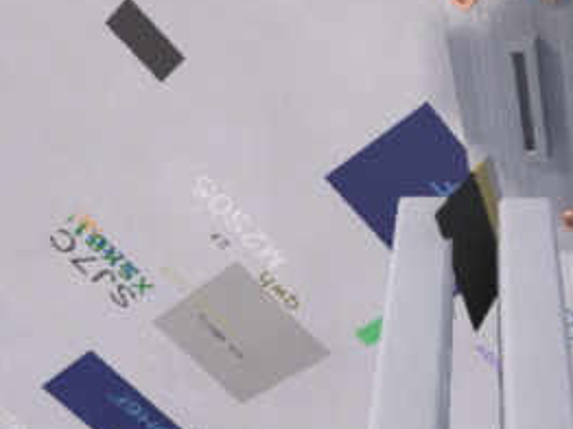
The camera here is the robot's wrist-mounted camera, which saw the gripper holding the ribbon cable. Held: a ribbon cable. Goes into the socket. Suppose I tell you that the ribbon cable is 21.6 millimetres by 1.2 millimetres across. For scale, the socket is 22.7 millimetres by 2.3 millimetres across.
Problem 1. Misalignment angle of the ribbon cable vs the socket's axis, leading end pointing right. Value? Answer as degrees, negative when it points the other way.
+5.9
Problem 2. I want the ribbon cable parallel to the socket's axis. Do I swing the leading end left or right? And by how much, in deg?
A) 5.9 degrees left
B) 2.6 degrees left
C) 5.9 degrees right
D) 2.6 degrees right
A
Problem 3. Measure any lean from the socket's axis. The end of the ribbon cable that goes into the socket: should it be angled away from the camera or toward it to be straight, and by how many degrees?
Toward the camera, 4.4°
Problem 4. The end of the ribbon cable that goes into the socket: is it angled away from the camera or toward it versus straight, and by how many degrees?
Away from the camera, 4.4°
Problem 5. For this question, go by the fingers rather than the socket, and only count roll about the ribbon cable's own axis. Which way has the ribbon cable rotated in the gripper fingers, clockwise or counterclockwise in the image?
Counterclockwise
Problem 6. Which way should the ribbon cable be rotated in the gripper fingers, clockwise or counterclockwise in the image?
Clockwise
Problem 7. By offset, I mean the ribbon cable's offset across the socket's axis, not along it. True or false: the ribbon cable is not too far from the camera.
False
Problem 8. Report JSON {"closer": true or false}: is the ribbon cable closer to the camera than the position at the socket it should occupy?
{"closer": false}
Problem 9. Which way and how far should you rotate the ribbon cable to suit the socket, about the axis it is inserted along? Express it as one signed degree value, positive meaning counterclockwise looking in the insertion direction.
-10.4°
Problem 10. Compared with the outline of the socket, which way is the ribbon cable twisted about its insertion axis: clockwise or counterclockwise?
It's twisted counterclockwise.
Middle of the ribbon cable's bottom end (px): (503, 205)
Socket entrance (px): (524, 104)
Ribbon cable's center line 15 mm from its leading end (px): (481, 238)
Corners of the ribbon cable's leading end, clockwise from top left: (485, 153), (490, 152), (521, 254), (516, 254)
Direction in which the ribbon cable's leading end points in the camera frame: [0.29, -0.43, 0.85]
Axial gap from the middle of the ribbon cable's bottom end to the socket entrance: 26.9 mm
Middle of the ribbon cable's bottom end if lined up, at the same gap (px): (498, 160)
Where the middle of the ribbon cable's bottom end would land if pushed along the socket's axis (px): (528, 145)
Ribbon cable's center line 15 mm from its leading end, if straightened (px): (486, 247)
